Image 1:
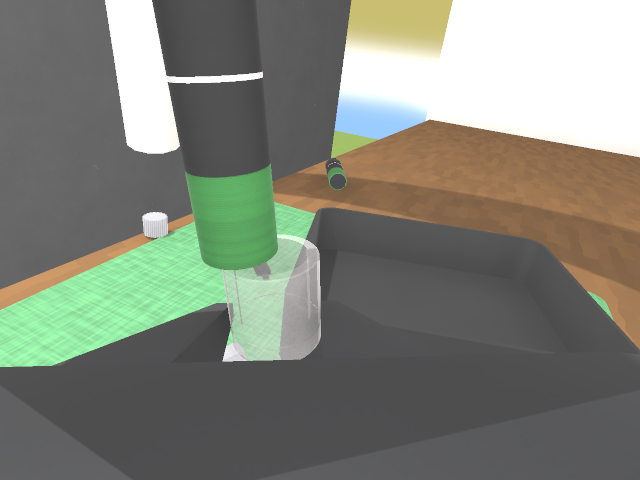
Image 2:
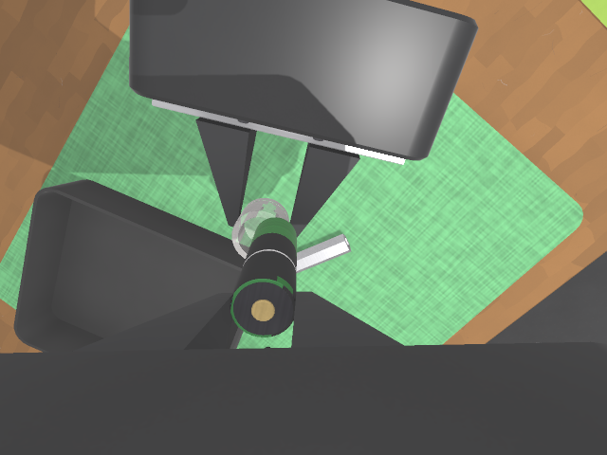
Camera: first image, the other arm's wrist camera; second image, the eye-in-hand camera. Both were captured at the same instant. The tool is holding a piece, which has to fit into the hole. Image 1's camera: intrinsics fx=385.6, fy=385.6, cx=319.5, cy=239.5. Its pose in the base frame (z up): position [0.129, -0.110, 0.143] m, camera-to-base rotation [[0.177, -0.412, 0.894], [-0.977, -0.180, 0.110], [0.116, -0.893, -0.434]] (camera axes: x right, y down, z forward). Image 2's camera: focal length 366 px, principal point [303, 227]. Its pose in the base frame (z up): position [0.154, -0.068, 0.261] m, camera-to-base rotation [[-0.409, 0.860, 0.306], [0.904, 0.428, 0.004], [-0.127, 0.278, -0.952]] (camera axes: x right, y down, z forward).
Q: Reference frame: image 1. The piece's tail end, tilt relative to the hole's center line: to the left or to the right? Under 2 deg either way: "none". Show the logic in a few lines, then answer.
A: Leading end at [240, 251]
50 mm back along its center line: [212, 51]
If it were straight, that would be at [215, 51]
The difference has a component of 3.0 px to the left
At about 4.67 px/mm, that's 3.0 / 4.67 = 0.6 mm
Its tail end leans asin(0.6 / 50) = 1° that way, so its leading end points to the right
=> none
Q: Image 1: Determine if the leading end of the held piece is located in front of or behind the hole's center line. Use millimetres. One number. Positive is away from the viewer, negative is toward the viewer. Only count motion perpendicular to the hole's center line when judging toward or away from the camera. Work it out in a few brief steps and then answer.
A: Image 1: leading end at [240, 251], hole at [270, 254]
Image 2: leading end at [275, 237], hole at [259, 237]
Let g be the gap along the axis, d the offset away from image 1's camera, and s the offset to the right in image 1
s ≈ -8.3 mm
In image 1 it looks 1.7 mm out along the axis: 0.88 g + 0.47 d + 0.02 s = 1.7
In image 2 it looks -2.8 mm out along the axis: 0.35 g + 0.9 d + 0.27 s = -2.8
Solving: g = 3.1 mm, d = -1.8 mm
=> -1.8
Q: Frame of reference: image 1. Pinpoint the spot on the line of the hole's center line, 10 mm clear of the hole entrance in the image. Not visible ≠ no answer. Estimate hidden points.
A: [268, 223]
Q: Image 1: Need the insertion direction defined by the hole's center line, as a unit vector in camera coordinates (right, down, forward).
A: [0.02, 0.89, 0.45]
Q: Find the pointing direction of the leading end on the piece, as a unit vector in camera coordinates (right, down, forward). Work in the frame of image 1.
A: [0.03, 0.89, 0.45]
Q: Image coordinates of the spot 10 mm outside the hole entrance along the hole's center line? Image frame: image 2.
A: [257, 244]
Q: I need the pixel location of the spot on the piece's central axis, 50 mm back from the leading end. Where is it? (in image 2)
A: [268, 281]
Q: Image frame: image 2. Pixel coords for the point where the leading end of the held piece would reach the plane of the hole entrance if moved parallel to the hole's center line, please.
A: [276, 235]
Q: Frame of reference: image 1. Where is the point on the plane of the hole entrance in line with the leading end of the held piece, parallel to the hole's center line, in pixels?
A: [241, 260]
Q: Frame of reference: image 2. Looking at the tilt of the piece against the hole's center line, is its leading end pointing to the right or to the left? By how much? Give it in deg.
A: Left, 1 deg
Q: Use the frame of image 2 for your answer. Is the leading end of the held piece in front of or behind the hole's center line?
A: In front
